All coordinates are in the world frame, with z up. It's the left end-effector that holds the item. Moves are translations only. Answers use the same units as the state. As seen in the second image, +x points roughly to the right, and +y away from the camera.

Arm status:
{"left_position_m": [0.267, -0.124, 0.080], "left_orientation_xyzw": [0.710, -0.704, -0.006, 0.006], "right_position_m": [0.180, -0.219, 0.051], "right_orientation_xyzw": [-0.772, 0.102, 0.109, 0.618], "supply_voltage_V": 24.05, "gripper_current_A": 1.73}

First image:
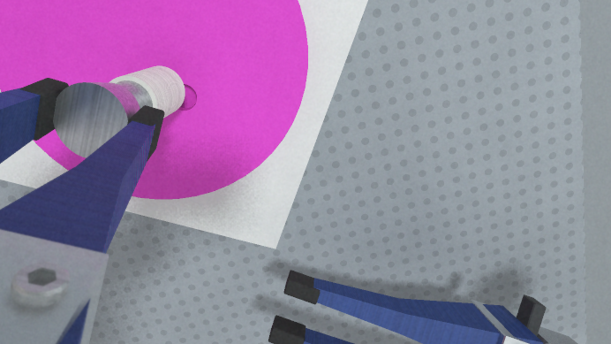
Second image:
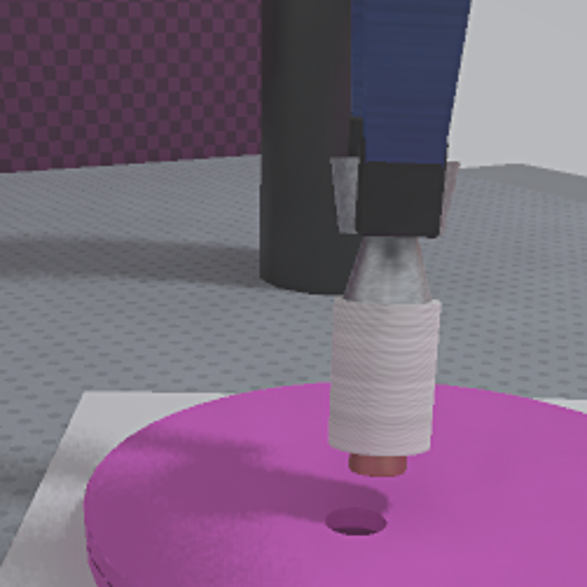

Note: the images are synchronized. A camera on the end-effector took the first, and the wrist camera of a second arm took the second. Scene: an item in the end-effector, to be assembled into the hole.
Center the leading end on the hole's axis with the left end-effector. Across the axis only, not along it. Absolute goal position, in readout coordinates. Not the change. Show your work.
Now at [0.267, -0.124, 0.080]
Move by [-0.005, -0.007, 0.000]
x: 0.267 - 0.005 = 0.262
y: -0.124 - 0.007 = -0.131
z: 0.080 + 0.000 = 0.080
=> [0.262, -0.131, 0.080]
